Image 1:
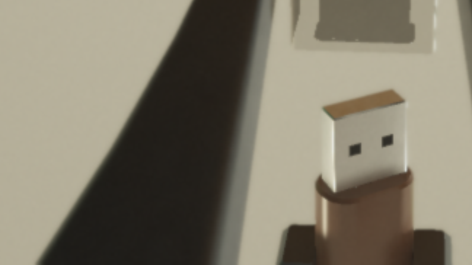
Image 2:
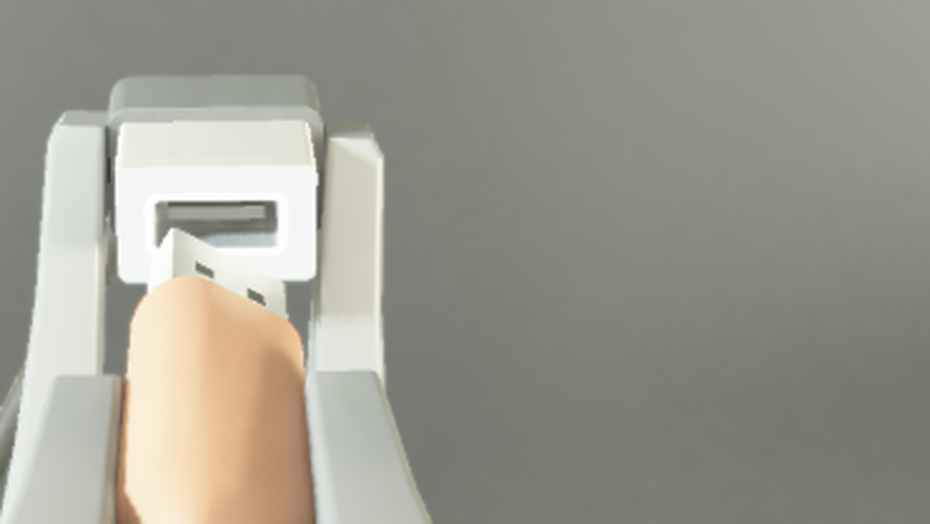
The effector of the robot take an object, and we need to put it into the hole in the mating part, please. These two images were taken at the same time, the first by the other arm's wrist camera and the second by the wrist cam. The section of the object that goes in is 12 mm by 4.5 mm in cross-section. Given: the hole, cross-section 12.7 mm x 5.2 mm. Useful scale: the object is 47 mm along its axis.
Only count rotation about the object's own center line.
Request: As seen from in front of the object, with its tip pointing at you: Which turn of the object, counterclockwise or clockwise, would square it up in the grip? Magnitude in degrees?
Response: clockwise, 30°
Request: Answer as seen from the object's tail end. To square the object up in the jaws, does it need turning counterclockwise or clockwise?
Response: counterclockwise
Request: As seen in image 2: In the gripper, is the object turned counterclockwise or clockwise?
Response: clockwise
